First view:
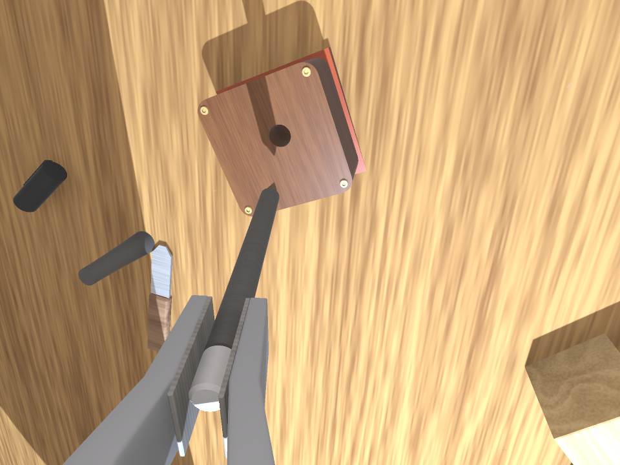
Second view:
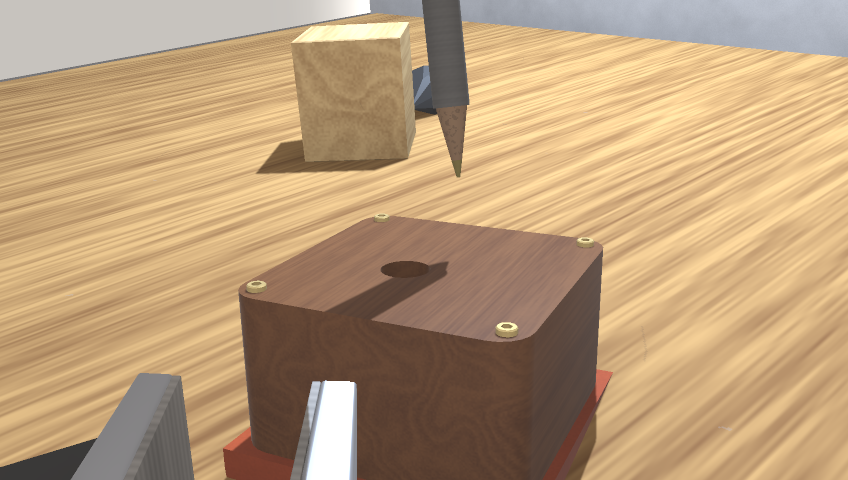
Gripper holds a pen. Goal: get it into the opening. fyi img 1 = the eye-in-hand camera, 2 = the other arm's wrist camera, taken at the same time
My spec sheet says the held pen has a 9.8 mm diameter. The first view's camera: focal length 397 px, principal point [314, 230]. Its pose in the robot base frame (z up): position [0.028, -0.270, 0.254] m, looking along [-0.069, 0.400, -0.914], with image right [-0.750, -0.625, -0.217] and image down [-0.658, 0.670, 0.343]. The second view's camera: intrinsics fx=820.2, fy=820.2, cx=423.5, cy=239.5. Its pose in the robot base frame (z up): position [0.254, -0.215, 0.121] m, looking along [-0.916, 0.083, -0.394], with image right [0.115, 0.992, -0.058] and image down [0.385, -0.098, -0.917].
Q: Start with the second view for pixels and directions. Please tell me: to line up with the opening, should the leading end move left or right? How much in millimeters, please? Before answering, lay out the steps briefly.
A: Leading end at [458, 177], opening at [405, 269]
Gap along the axis ≈ 20.2 mm
Pushed straight in, it lands at [458, 248]
Its miss has a component of 53.3 px right
Scale that way ≈ 3.75 px/mm
Offset = 53.3 / 3.75 = 14.2 mm
=> left, 14.2 mm

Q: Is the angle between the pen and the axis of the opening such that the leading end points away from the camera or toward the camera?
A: toward

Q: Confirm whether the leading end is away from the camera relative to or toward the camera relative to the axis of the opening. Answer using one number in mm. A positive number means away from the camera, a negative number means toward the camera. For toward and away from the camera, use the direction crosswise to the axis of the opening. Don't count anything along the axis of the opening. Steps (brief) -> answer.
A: The second view: leading end at [458, 177], opening at [405, 269]
The first view: leading end at [274, 183], opening at [279, 135]
Let g be the gap along the axis, d the offset away from the second view's camera, and s the offset to the right in the second view
s ≈ 14.2 mm
In the second view it looks 24.3 mm out along the axis: 0.94 g + 0.34 d - 0.01 s = 24.3
In the first view it looks 17.1 mm across the axis (down is positive): 1.0 d + 0.07 s = 17.1
Solving: g = 20.2 mm, d = 16.1 mm
=> 16.1

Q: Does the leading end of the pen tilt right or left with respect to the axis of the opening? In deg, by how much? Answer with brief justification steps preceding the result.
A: Leading end at [458, 177]
30 mm back along its center line: [447, 63]
If it were straight, that would be at [458, 63]
The difference has a component of 10.9 px left
At about 3.85 px/mm, that's 10.9 / 3.85 = 2.8 mm
Its tail end leans asin(2.8 / 30) = 5° that way, so its leading end points right
=> right, 5°

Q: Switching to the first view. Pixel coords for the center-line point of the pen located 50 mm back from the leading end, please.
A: [261, 224]

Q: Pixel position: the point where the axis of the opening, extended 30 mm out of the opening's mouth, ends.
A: [264, 149]

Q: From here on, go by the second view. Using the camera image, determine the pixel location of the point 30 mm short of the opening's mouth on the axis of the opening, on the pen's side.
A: [402, 154]

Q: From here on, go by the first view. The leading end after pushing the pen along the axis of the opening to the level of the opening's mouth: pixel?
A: [283, 172]

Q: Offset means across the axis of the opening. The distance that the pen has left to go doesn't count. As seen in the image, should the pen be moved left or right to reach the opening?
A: Left

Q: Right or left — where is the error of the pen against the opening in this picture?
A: Right

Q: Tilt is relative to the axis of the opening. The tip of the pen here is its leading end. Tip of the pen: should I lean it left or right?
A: Right.

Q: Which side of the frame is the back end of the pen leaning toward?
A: Right
